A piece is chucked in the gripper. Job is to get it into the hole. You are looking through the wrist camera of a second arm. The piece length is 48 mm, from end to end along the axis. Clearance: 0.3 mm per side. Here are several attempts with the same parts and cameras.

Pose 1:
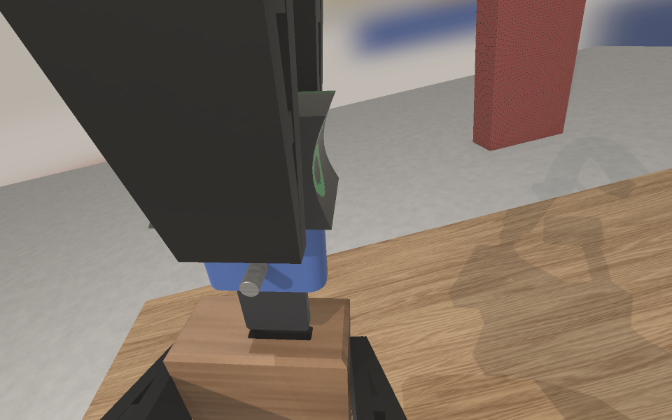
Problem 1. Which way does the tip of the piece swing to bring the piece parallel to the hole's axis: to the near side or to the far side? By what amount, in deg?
0°

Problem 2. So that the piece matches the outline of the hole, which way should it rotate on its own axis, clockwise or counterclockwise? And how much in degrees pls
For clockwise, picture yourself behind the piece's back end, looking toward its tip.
0°

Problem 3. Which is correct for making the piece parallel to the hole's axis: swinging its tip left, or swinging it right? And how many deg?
0°

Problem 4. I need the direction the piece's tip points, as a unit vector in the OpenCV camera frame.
[0.04, 0.87, 0.50]

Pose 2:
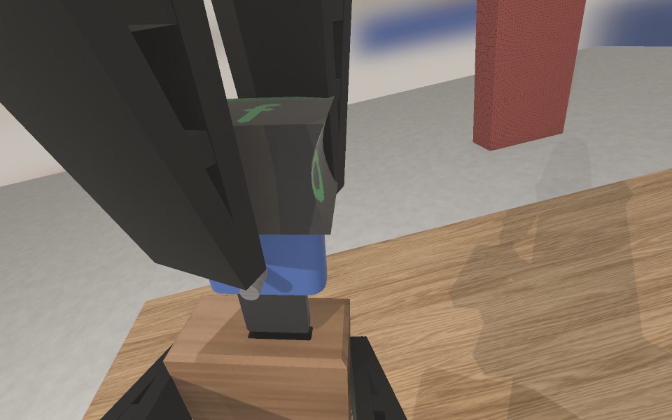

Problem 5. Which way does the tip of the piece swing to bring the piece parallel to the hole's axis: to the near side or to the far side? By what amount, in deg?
0°

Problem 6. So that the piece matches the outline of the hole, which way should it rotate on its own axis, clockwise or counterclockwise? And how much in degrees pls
0°

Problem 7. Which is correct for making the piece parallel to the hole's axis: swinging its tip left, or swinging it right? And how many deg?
0°

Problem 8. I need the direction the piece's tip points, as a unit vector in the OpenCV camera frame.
[0.04, 0.86, 0.50]

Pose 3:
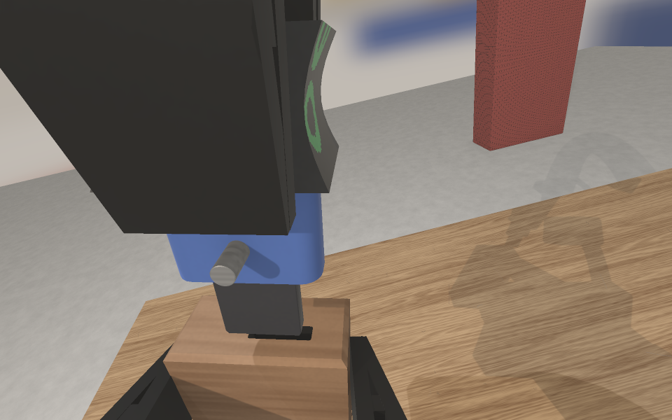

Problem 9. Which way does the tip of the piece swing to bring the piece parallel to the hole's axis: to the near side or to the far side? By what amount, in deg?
2° to the far side

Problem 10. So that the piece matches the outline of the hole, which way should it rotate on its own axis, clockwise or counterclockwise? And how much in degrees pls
0°

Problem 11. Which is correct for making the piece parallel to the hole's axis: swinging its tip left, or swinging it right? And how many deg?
1° right

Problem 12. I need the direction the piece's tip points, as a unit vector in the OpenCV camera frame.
[0.03, 0.89, 0.46]

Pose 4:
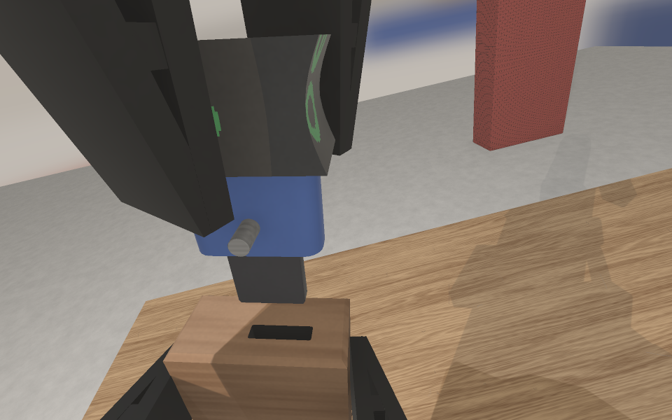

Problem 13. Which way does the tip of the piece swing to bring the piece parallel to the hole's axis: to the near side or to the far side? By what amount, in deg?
0°

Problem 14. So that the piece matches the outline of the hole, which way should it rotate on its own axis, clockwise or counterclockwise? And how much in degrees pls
0°

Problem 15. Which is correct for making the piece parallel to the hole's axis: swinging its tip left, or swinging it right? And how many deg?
0°

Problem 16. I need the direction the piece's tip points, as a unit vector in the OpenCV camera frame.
[0.04, 0.87, 0.50]

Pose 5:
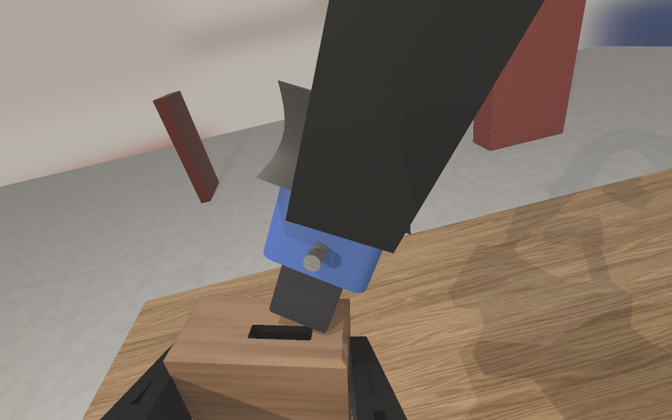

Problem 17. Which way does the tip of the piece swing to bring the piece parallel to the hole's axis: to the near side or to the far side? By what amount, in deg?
4° to the far side

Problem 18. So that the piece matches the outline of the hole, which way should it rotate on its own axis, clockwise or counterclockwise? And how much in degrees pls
9° counterclockwise

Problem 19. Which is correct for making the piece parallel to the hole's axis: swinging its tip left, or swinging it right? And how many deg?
21° right

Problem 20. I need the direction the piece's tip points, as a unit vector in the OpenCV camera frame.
[-0.30, 0.89, 0.34]

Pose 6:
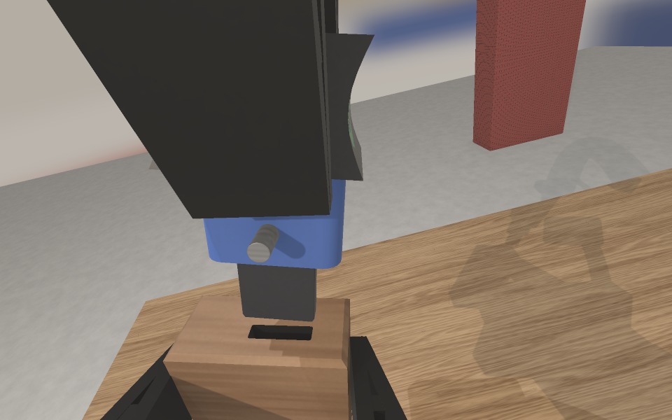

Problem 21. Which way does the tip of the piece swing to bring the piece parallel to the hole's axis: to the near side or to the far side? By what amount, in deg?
4° to the far side

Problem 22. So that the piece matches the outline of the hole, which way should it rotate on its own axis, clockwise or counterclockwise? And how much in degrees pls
0°

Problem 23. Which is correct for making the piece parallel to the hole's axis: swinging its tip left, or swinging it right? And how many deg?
6° right

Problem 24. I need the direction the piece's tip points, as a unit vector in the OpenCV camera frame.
[-0.04, 0.91, 0.42]

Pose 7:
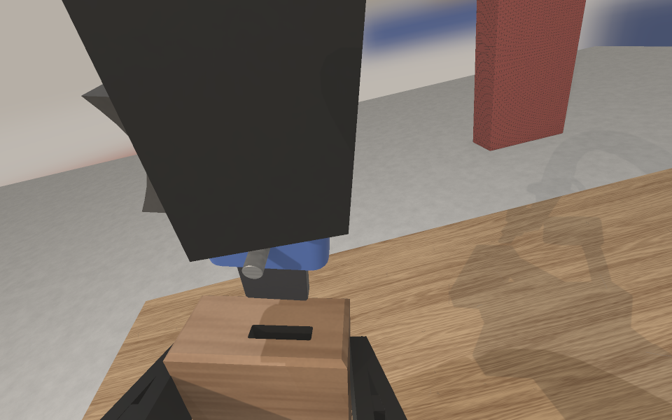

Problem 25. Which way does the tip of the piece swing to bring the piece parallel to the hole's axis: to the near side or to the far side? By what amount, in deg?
11° to the near side

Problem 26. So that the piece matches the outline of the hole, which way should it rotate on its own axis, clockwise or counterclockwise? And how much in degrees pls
1° clockwise

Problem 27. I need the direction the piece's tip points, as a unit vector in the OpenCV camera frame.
[-0.02, 0.76, 0.65]

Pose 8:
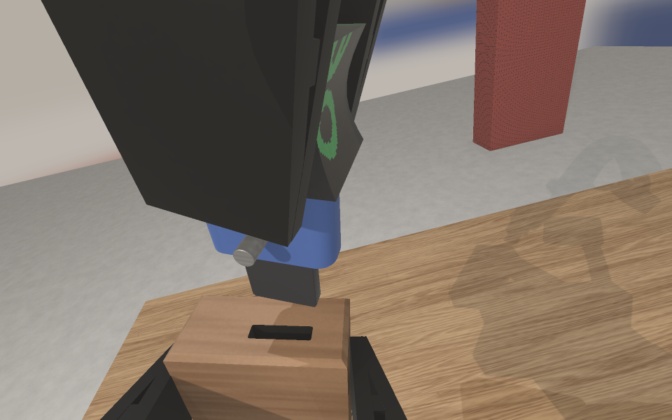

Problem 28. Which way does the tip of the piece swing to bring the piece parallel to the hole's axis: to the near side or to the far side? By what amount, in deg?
6° to the near side

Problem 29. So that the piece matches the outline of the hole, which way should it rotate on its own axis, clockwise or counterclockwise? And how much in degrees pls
11° counterclockwise

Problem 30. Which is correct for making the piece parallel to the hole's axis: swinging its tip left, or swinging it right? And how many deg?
1° left

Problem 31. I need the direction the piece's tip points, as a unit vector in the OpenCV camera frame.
[0.03, 0.81, 0.58]
